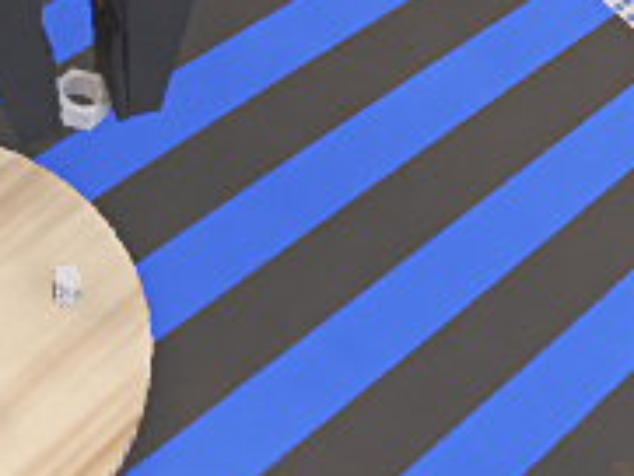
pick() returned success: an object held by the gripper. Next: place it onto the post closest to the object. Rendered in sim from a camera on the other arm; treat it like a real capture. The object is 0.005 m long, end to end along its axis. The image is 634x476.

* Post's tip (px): (67, 273)
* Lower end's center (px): (77, 108)
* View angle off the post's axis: 32°
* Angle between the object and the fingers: 13°
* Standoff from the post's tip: 58 mm
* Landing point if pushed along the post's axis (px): (66, 271)
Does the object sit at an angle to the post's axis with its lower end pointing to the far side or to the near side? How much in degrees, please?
Unclear from this view: probably between 7° to the near side and 27° to the far side. I'd look again from closer, or from another side.
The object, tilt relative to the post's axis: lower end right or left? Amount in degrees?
Unclear from this view: probably between 23° left and 11° right. A closer look or another angle would help.
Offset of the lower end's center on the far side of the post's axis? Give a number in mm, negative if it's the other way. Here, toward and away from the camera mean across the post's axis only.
1
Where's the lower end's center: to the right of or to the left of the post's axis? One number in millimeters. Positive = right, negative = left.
0
